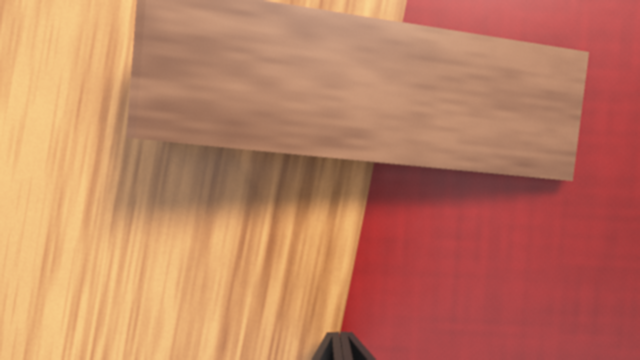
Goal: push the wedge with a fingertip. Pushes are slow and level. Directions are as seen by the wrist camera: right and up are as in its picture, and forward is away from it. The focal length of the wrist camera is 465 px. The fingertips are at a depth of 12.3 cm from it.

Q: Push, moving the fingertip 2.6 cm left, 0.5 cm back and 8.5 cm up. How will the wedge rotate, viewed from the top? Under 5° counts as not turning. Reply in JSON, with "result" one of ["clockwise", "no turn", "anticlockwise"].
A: {"result": "clockwise"}
